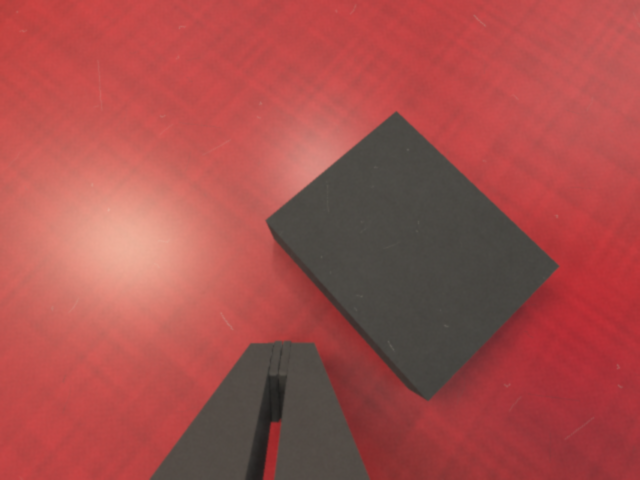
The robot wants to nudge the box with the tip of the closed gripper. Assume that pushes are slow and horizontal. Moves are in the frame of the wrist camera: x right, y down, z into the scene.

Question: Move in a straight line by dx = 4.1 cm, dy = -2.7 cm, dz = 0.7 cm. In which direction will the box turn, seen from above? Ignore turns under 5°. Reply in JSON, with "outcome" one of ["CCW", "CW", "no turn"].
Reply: {"outcome": "CCW"}

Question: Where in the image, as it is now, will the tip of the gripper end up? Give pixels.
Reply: (415, 271)

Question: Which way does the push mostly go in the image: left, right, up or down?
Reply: right

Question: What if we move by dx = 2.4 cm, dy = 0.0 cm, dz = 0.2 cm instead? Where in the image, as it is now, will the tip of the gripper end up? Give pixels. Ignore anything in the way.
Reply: (364, 360)

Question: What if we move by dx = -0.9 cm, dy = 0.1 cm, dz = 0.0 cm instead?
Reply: (254, 367)

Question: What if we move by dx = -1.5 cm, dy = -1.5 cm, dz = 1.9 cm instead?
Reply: (246, 303)
